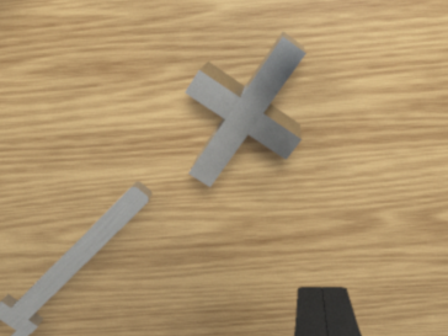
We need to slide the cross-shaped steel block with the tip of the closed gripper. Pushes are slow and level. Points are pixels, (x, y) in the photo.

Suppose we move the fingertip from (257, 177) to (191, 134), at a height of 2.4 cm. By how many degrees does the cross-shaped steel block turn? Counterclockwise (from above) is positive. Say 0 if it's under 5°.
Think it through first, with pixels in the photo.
In the photo, it goes mostly left.
The center of mass is at (246, 109).
The push's line passes below the center of mass.
Pushing left, below the center of mass, turns it clockwise.
Answer: -35
